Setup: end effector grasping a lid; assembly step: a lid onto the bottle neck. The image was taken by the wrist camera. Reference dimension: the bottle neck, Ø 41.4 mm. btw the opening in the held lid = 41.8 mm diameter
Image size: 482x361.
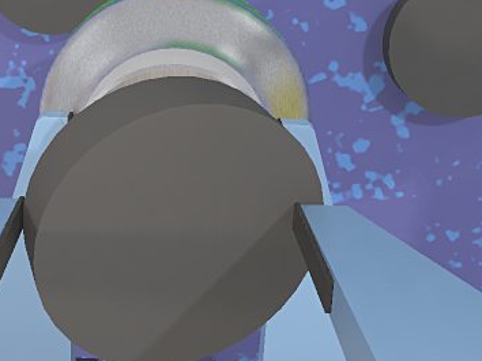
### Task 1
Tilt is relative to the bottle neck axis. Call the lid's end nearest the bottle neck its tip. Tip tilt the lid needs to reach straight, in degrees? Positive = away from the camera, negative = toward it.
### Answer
+9°
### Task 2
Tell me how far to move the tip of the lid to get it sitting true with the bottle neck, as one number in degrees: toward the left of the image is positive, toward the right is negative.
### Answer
-19°
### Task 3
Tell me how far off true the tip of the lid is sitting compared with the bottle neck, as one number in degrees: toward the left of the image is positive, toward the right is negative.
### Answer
19°
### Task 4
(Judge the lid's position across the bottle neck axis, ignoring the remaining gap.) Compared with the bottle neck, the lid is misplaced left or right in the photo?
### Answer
Left
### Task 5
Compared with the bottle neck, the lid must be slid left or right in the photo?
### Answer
Right
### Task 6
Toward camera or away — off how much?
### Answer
2.8 mm toward the camera.
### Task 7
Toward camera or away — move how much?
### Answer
2.8 mm away from the camera.
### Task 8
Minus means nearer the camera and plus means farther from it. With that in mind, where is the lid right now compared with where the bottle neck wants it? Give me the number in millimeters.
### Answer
-2.8 mm
